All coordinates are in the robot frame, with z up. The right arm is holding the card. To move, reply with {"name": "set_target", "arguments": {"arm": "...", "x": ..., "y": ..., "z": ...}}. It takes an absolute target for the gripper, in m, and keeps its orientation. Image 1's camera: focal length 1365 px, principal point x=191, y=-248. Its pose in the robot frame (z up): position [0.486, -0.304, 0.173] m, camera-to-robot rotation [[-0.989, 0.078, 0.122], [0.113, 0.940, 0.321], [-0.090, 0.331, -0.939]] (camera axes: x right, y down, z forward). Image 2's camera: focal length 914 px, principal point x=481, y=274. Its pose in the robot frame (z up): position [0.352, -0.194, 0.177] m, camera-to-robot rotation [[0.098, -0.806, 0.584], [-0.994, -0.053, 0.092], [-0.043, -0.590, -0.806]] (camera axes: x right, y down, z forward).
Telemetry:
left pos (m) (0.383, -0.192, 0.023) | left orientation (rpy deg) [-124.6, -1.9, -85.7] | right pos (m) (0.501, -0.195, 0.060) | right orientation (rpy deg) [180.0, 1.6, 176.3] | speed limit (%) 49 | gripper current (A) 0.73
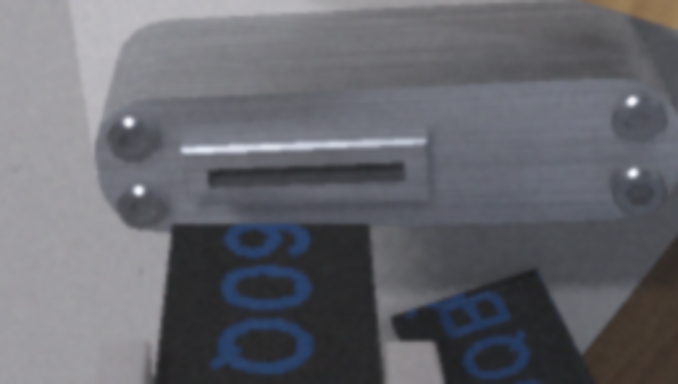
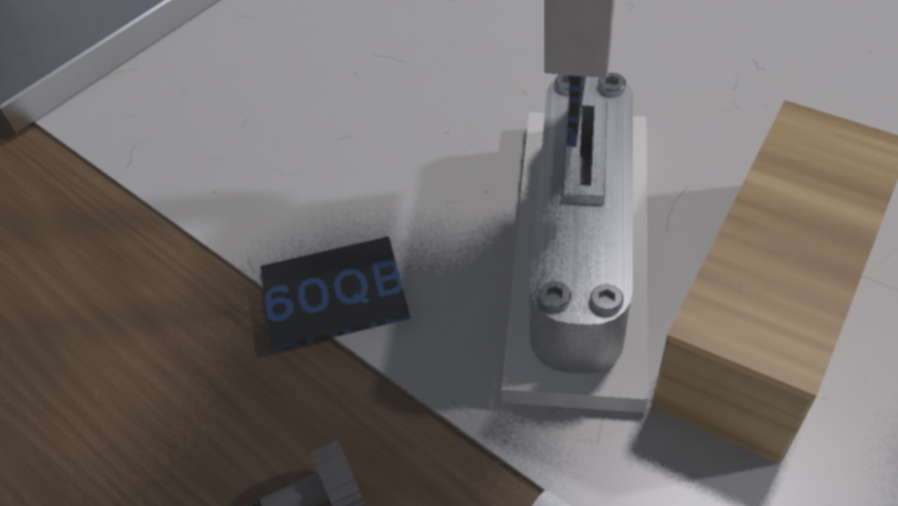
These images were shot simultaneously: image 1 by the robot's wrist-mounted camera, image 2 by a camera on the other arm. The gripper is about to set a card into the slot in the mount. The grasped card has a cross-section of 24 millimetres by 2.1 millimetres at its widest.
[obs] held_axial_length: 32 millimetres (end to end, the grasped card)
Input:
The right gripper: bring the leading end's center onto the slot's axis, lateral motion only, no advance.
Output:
{"name": "set_target", "arguments": {"arm": "right", "x": 0.497, "y": -0.198, "z": 0.060}}
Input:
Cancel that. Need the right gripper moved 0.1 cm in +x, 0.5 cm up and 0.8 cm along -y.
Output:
{"name": "set_target", "arguments": {"arm": "right", "x": 0.502, "y": -0.203, "z": 0.065}}
